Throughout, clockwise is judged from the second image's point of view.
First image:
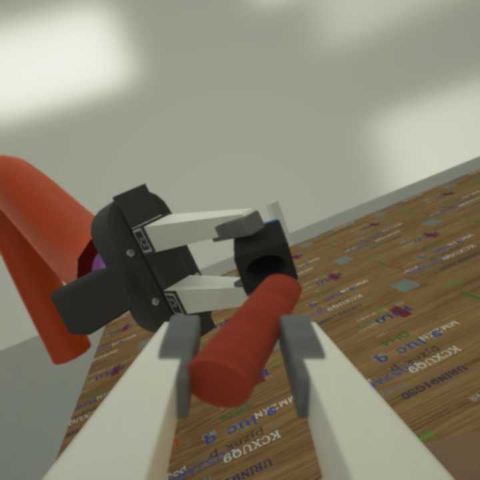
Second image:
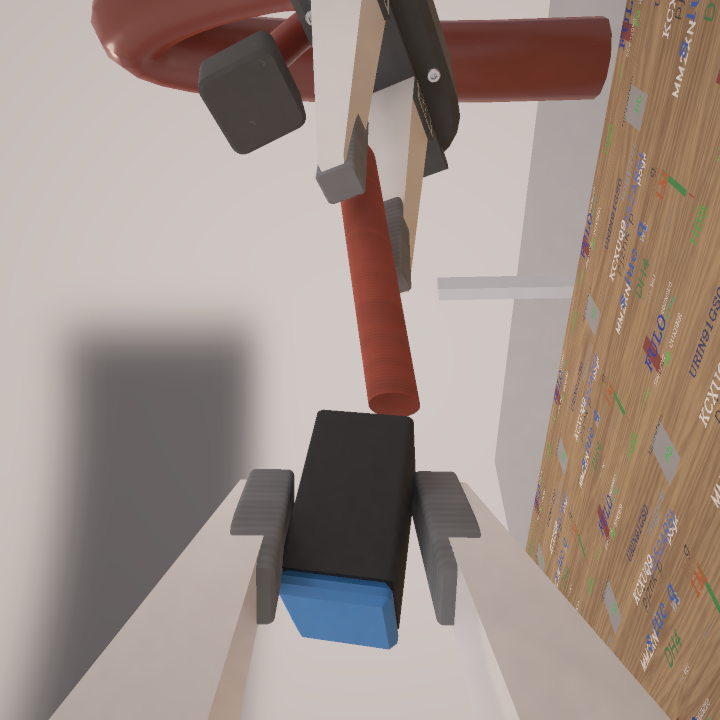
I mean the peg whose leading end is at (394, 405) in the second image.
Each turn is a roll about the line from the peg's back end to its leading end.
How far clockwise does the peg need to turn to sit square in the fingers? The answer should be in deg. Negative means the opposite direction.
8
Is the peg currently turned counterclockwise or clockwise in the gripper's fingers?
counterclockwise
